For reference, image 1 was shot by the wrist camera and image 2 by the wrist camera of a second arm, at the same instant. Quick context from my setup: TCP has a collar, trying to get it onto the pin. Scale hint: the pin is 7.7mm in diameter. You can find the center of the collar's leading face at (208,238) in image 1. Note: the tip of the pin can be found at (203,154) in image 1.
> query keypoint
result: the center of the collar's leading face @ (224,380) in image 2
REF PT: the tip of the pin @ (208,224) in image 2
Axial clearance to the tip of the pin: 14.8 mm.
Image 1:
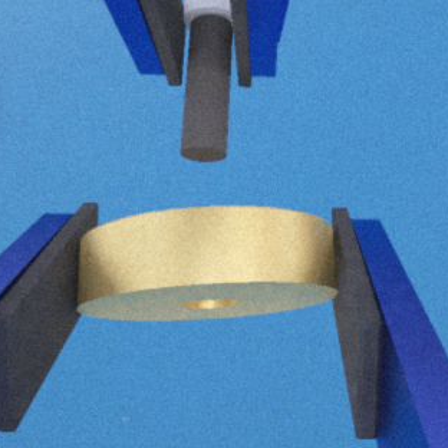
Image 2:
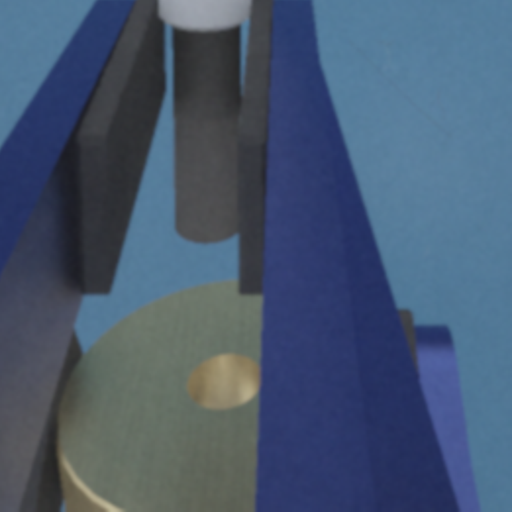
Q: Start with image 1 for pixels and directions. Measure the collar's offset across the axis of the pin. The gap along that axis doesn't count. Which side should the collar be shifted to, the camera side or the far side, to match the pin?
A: The far side, 6 mm.
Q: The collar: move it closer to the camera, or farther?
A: Farther
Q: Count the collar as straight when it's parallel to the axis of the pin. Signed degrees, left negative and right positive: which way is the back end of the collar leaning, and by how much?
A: +5°
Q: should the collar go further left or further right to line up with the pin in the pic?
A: further left
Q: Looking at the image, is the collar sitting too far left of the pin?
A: No
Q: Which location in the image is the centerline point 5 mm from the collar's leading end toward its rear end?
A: (209,273)
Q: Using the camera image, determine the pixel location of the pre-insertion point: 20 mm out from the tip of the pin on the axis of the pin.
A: (195,280)
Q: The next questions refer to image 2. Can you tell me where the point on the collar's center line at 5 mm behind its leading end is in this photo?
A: (229,422)
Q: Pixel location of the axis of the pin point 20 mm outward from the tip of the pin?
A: (210,386)
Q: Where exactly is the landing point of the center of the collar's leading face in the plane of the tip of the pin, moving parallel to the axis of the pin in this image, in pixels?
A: (223,253)
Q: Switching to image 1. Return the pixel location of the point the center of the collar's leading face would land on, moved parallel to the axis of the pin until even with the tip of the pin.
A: (214,143)
